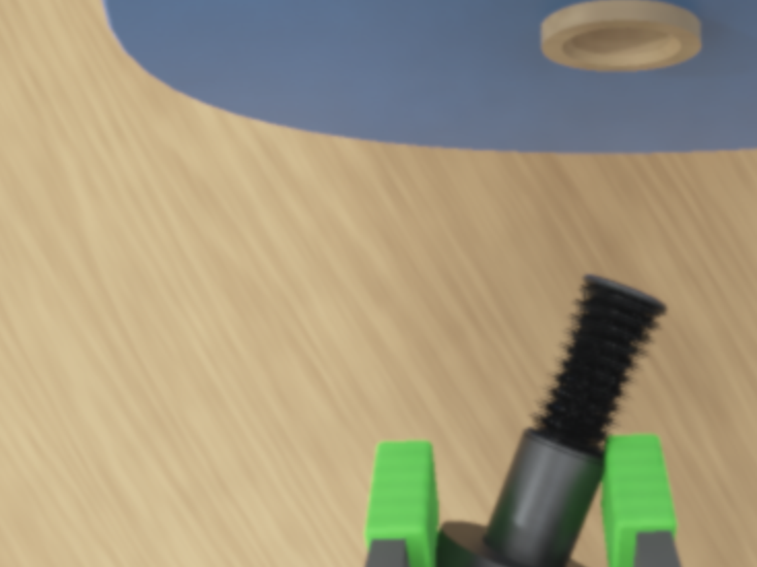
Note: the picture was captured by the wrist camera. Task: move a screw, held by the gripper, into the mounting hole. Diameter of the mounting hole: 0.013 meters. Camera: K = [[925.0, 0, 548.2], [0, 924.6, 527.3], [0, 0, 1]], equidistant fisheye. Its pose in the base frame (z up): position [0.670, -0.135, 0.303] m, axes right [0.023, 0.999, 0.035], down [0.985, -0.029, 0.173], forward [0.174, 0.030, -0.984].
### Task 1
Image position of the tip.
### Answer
(626, 290)
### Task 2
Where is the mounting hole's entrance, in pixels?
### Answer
(621, 47)
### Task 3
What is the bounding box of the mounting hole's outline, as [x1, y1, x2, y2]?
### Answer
[571, 30, 671, 62]
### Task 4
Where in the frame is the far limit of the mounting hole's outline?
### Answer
(622, 62)
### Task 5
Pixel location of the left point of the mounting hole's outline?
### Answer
(571, 49)
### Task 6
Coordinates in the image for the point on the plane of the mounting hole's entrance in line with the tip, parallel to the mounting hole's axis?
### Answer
(618, 47)
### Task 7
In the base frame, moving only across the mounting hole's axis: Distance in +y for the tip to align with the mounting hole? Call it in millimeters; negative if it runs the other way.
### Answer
0
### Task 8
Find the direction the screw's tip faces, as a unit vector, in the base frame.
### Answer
[-0.93, 0.38, 0.01]
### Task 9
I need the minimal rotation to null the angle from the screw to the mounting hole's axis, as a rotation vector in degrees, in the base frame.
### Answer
[0, -1, 22]
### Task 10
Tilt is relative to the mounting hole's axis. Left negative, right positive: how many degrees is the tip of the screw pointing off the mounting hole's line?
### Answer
22°
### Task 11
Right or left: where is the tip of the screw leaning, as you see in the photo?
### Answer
right
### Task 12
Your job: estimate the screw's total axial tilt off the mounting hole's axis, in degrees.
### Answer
22°
